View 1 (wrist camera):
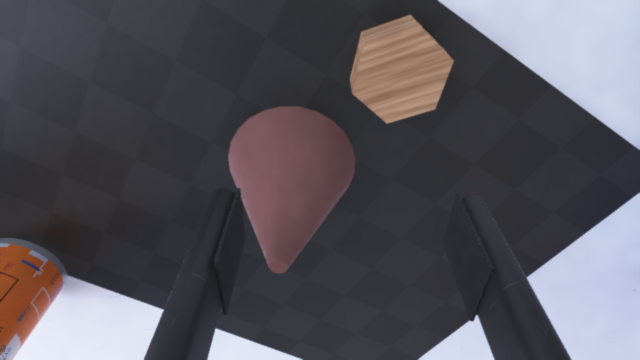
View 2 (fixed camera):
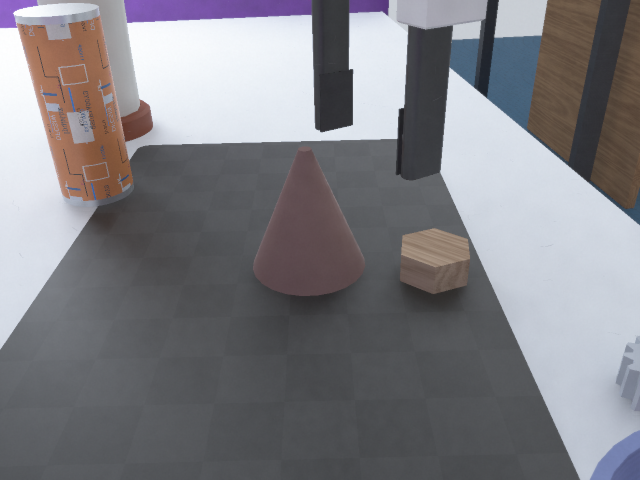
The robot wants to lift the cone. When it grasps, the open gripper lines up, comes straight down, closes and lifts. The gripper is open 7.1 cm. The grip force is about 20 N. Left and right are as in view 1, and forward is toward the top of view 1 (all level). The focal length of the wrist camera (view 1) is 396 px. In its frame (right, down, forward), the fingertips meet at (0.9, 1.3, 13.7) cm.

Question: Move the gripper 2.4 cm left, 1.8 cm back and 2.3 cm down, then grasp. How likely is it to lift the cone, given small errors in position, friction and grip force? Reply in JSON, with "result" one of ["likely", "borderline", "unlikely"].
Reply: {"result": "likely"}

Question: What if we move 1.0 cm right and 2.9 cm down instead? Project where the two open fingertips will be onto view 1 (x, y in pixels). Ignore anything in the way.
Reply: (279, 169) and (454, 174)

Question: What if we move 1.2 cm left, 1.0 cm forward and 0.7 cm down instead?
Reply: (208, 176) and (414, 182)

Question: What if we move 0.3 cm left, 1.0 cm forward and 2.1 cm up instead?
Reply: (215, 232) and (462, 239)

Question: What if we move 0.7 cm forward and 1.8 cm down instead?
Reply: (249, 168) and (439, 173)

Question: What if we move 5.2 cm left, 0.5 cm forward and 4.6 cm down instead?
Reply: (141, 137) and (304, 142)

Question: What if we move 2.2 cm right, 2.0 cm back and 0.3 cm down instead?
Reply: (308, 250) and (495, 255)

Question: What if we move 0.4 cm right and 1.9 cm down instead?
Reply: (262, 182) and (446, 187)
